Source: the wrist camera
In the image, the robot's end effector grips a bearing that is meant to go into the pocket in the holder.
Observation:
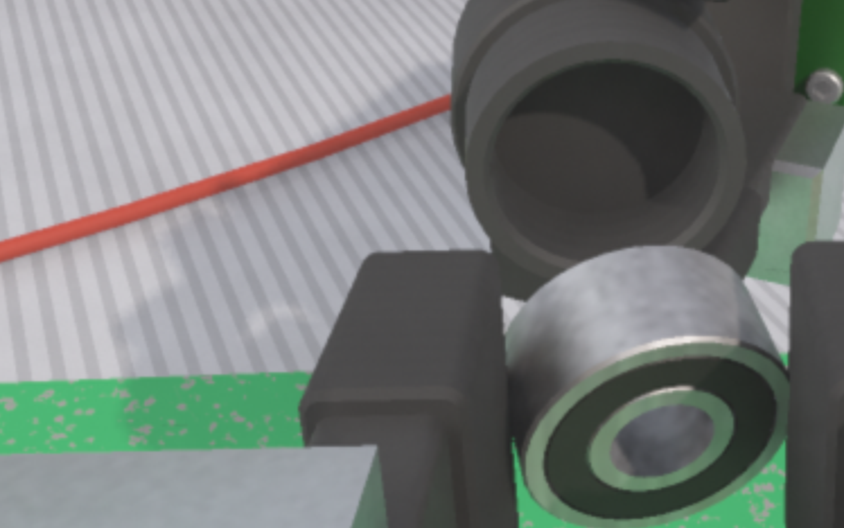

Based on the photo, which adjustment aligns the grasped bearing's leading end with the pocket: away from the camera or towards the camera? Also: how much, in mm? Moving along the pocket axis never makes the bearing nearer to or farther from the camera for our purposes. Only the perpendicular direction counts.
5 mm towards

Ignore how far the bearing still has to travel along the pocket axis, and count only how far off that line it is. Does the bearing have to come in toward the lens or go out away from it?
in

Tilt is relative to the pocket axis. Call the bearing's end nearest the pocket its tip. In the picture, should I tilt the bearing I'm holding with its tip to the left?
No

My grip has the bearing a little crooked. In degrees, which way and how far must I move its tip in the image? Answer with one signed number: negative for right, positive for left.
-7°
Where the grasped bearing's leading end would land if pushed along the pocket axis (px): [605, 217]
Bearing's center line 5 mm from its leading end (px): [645, 395]
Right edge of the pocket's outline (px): [720, 149]
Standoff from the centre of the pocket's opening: 19 mm
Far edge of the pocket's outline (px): [624, 264]
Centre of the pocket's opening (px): [607, 171]
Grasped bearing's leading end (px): [628, 346]
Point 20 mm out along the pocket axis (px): [634, 306]

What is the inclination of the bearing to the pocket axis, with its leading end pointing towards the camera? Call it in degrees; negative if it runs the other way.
+10

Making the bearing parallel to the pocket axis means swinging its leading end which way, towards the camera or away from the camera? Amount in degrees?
10 deg away

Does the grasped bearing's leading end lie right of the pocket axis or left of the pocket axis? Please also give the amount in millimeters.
1 mm left

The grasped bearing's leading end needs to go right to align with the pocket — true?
Yes
